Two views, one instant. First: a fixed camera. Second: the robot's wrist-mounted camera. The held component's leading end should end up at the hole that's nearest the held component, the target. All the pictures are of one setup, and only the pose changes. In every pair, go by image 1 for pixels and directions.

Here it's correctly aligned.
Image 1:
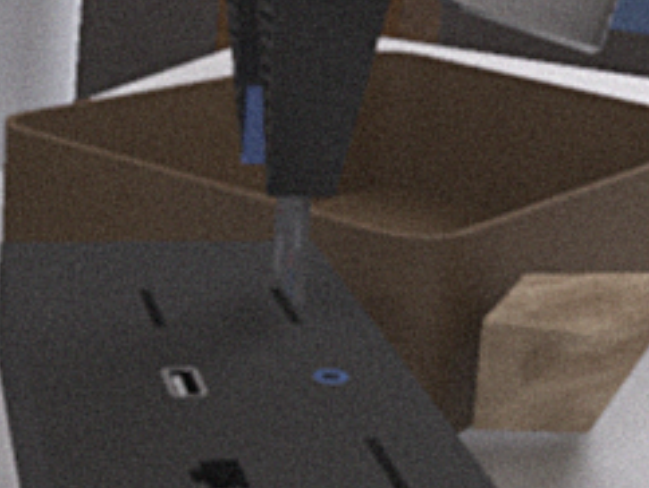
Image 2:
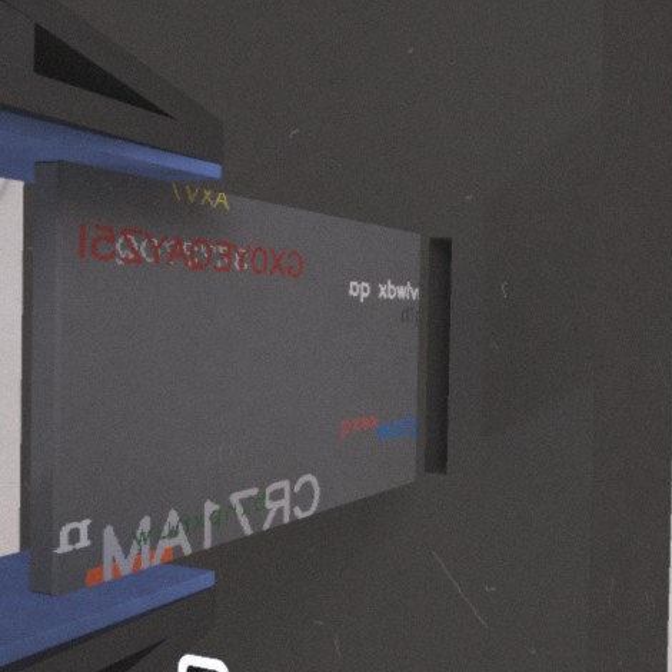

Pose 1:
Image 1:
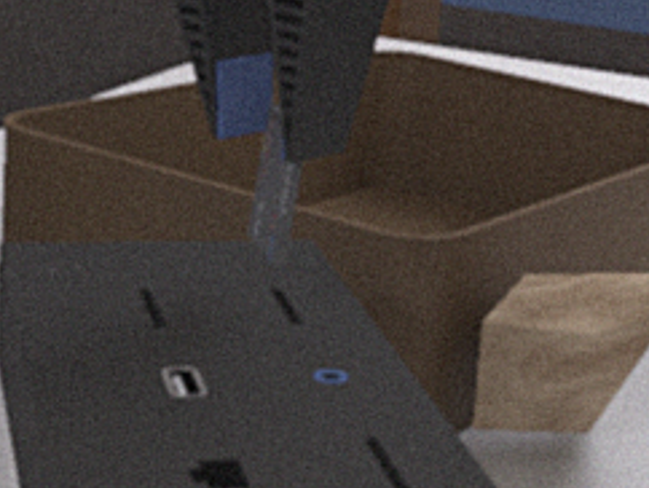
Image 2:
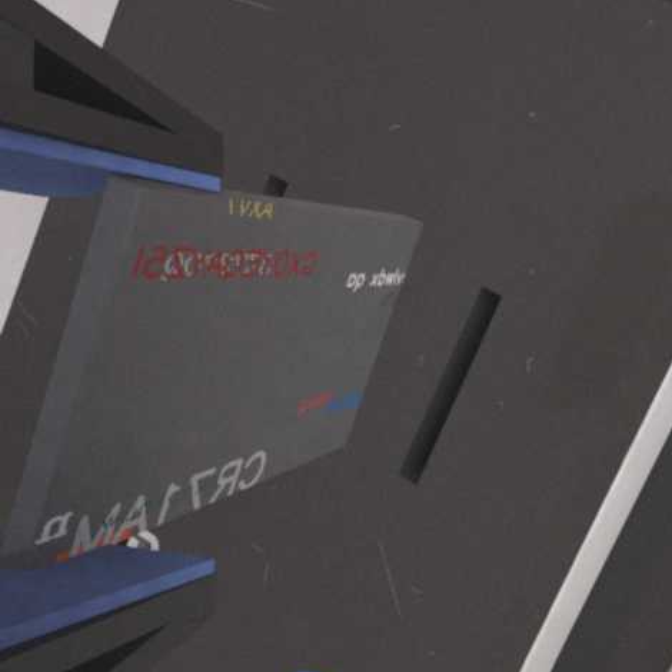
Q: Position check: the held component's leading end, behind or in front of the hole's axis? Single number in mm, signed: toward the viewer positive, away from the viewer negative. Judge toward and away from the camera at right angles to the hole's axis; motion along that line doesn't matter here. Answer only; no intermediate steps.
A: -4.2

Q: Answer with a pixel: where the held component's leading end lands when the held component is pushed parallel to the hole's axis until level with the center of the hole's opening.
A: [262, 297]

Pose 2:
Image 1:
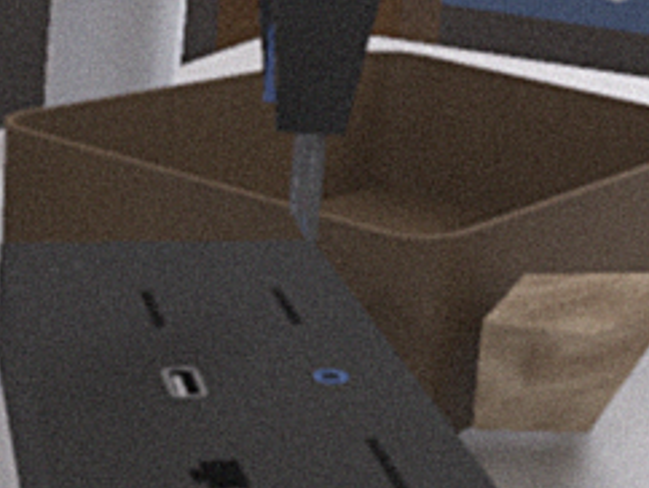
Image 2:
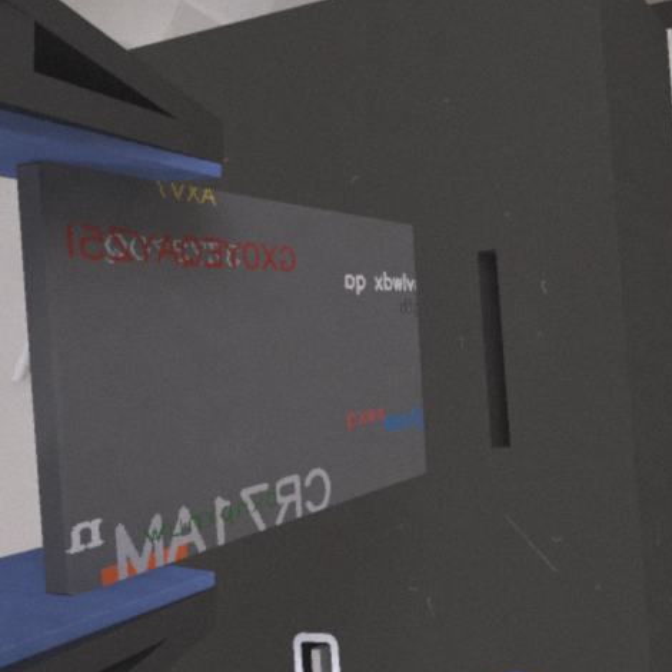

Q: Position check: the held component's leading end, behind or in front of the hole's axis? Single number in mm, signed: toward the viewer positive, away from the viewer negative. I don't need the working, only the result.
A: -0.7

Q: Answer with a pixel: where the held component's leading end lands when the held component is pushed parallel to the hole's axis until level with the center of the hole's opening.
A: [296, 304]

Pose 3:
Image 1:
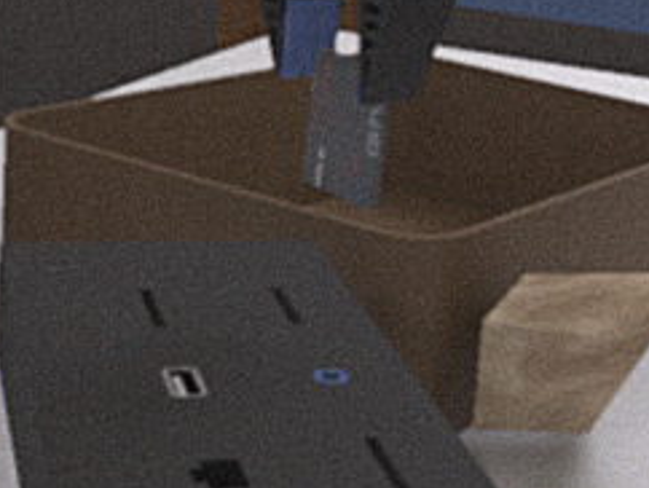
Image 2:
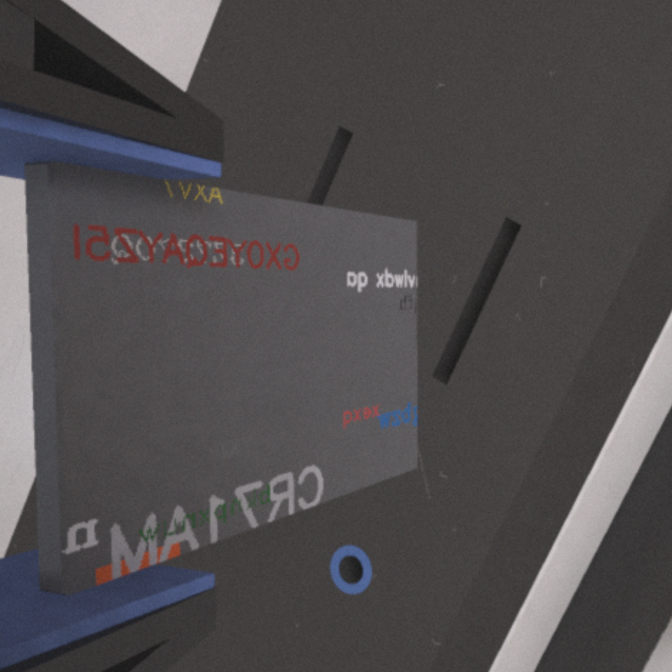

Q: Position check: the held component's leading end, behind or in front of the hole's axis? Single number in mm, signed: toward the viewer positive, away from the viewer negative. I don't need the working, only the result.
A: -2.0

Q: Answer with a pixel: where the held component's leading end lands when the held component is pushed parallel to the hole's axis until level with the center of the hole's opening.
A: [330, 305]
